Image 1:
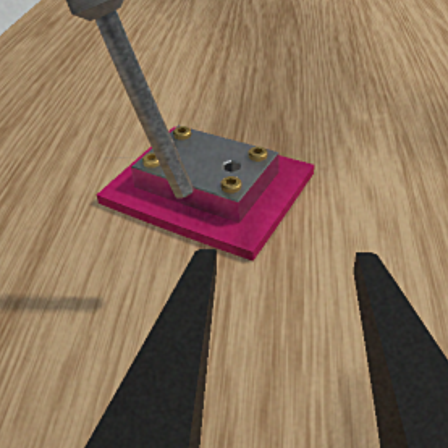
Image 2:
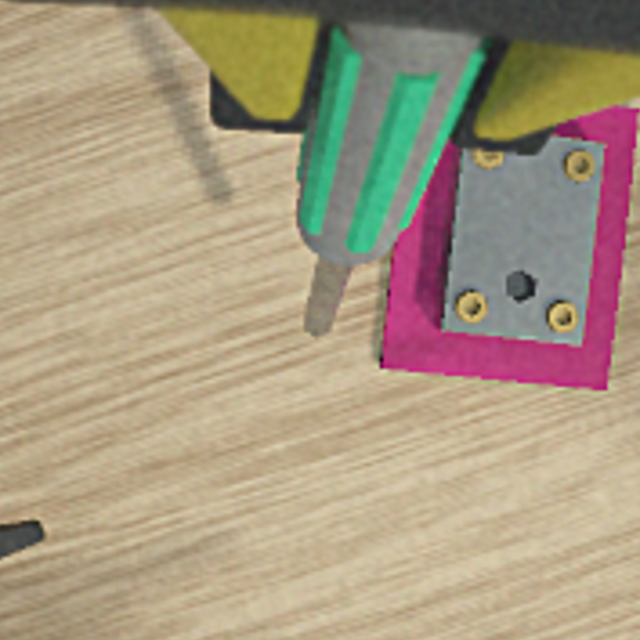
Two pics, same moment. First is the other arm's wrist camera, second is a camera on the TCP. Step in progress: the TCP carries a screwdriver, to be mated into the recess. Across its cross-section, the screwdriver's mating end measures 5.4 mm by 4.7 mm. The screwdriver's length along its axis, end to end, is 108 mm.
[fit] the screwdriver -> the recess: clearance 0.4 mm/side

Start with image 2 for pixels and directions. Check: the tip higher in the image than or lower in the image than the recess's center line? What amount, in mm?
5.9 mm lower

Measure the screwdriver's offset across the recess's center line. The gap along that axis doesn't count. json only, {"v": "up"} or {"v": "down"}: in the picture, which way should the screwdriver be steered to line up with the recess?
{"v": "up"}

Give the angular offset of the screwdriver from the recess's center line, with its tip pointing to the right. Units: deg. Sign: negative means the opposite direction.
-1.5

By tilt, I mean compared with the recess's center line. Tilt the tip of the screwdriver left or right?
Right

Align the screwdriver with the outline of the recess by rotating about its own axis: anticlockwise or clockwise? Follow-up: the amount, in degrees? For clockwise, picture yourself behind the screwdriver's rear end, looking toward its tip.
Hard to tell from this view: probably between 6.0° clockwise and 27.0° anticlockwise. I'd look again from closer, or from another side.

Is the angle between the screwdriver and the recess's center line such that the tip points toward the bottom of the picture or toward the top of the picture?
Down

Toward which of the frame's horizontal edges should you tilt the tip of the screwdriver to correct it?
Toward the top edge

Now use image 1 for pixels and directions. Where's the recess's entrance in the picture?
(231, 166)

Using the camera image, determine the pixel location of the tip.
(185, 193)

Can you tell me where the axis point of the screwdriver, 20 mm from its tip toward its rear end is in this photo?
(153, 124)

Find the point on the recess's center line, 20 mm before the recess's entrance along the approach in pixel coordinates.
(229, 115)

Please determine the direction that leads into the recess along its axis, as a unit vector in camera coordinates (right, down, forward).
[0.01, 0.86, 0.52]

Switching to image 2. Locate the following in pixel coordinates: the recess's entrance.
(521, 285)

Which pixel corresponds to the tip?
(317, 324)

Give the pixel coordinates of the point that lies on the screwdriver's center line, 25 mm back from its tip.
(329, 280)

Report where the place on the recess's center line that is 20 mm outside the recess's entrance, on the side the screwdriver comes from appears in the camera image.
(547, 290)

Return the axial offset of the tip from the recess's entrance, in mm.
22.2

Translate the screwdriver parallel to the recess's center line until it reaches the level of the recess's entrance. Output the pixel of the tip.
(310, 315)

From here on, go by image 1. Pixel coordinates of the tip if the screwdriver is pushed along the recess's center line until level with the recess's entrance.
(193, 254)
